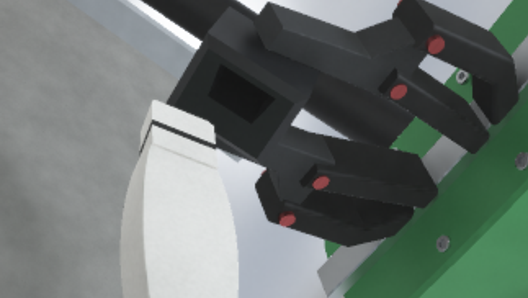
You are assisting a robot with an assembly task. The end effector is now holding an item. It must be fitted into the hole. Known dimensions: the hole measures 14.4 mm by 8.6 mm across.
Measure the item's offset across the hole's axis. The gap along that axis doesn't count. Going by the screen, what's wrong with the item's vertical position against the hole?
It's high

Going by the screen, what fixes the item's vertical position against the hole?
Bring it lower

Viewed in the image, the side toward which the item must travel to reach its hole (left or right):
Right

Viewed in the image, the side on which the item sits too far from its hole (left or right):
Left

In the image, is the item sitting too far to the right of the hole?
No

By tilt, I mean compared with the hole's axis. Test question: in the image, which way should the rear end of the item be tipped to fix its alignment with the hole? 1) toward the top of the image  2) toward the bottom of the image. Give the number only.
1

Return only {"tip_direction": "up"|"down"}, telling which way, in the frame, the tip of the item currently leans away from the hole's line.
{"tip_direction": "up"}

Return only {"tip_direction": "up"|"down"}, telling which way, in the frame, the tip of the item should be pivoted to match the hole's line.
{"tip_direction": "down"}

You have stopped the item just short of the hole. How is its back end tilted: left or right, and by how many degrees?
Right, 20°
